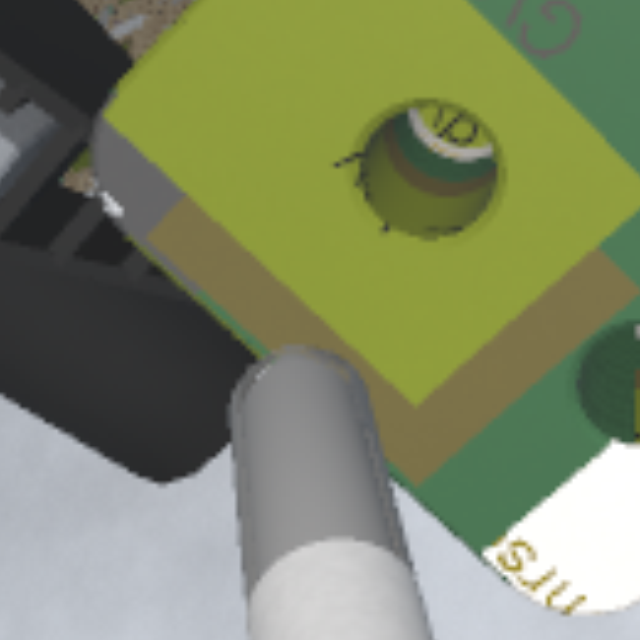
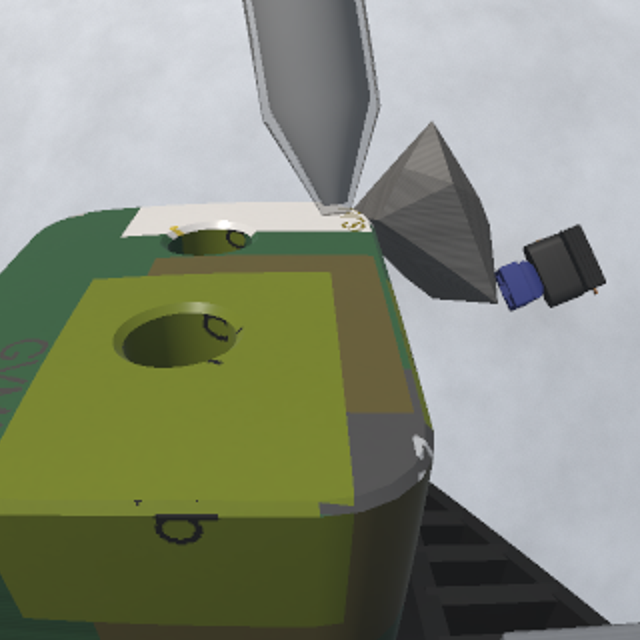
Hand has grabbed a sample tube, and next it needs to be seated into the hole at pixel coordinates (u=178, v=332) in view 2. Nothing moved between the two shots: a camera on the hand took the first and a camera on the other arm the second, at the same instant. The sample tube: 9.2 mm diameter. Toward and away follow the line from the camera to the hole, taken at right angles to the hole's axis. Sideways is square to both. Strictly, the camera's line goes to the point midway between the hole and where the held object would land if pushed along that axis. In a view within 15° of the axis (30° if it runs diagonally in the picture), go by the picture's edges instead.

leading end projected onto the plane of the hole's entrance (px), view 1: (318, 310)
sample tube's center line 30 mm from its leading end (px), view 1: (330, 591)
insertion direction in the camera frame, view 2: [0.00, 0.73, 0.68]
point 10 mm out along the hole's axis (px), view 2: (166, 223)
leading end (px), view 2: (336, 213)
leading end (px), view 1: (291, 359)
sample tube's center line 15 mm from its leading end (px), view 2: (308, 33)
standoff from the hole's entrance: 10 mm
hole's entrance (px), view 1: (426, 175)
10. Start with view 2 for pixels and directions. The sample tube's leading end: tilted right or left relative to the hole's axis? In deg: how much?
right, 8 degrees
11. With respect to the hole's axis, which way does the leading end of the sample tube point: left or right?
right
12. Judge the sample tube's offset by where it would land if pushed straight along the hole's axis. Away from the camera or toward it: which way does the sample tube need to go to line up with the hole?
toward
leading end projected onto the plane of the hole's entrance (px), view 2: (332, 321)
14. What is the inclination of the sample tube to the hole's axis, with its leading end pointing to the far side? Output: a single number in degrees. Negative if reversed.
-14
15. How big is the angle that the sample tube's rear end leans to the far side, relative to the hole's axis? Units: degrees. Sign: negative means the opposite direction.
14
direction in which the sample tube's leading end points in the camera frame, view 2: [0.15, 0.86, 0.49]
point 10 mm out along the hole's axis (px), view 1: (406, 213)
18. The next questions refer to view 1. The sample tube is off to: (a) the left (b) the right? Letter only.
a
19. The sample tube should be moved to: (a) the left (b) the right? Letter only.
b
